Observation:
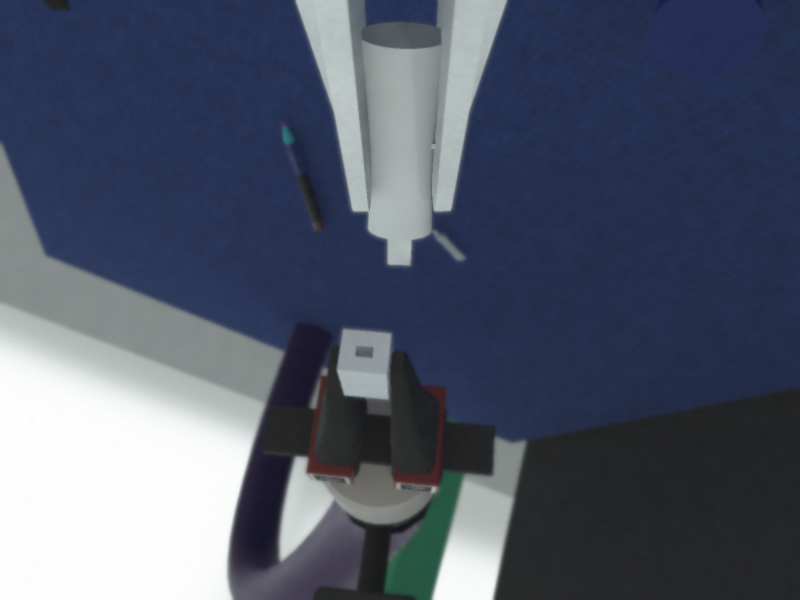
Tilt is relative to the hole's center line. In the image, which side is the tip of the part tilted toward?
Left
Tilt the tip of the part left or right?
Right
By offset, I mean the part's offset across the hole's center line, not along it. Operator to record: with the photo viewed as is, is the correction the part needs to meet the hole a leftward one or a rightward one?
Leftward
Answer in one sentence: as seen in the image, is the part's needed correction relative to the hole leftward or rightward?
Its needed correction is leftward.
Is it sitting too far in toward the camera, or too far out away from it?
Too far in toward the camera
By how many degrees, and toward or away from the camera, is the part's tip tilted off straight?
6 degrees, toward the camera.
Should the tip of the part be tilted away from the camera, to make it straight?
Yes
